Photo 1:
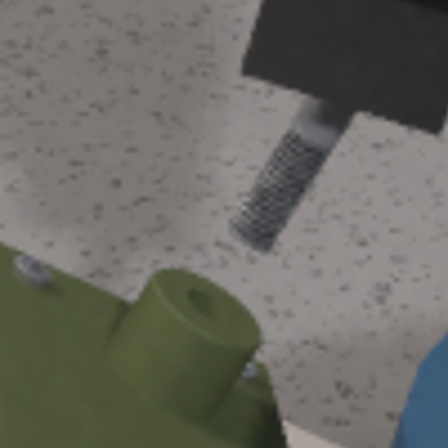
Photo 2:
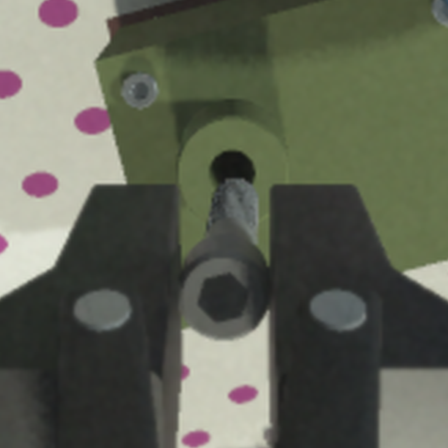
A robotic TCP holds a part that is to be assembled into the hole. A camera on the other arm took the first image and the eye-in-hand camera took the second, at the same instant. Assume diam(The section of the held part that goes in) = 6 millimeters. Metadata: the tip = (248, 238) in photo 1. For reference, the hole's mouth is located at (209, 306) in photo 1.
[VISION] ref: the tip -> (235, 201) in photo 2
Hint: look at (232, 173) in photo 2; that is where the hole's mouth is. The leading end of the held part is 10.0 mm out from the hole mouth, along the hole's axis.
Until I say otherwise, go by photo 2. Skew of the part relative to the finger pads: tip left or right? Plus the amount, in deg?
2 deg right
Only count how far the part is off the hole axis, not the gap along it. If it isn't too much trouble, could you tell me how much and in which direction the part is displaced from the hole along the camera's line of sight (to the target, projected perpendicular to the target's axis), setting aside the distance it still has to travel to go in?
0.7 mm away from the camera
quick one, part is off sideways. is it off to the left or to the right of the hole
to the right
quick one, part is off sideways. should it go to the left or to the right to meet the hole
to the left
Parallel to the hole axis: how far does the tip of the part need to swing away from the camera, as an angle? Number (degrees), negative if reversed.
2
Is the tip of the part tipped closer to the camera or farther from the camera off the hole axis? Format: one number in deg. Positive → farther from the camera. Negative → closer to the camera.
-2
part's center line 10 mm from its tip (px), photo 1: (292, 168)
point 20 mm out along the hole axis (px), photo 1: (300, 172)
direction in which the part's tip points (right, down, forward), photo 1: [-0.50, 0.79, 0.36]
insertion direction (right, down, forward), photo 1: [-0.52, 0.77, 0.38]
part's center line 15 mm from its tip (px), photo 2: (229, 244)
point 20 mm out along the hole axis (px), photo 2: (229, 219)
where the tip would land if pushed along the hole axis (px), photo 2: (236, 178)
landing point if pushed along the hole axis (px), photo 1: (203, 305)
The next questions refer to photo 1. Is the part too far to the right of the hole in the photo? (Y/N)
N
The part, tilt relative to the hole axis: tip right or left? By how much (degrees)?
2 deg right
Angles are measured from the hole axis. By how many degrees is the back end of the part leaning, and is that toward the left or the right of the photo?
2°, toward the left.
